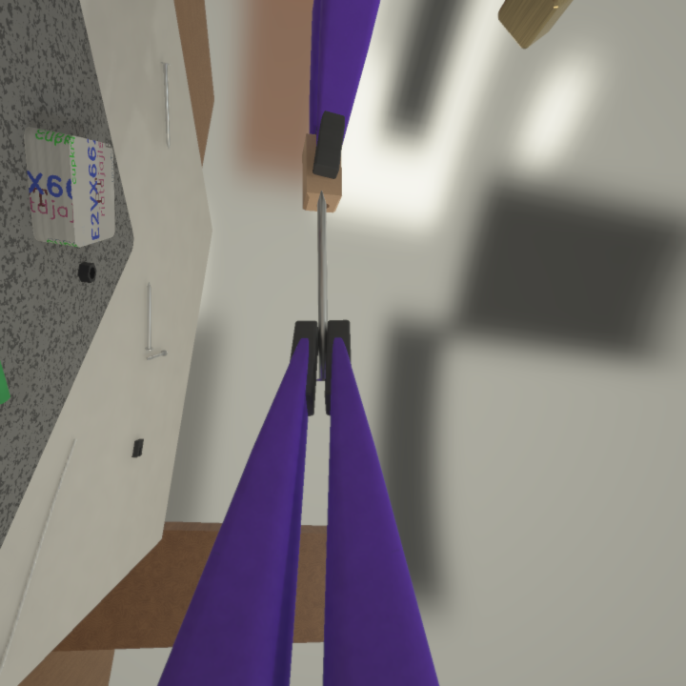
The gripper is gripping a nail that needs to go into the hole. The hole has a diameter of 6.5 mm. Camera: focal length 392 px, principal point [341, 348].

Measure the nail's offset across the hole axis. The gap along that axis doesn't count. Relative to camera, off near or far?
Near

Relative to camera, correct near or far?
Far

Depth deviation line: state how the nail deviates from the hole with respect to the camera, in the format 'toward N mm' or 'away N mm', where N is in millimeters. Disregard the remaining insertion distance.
toward 30.0 mm
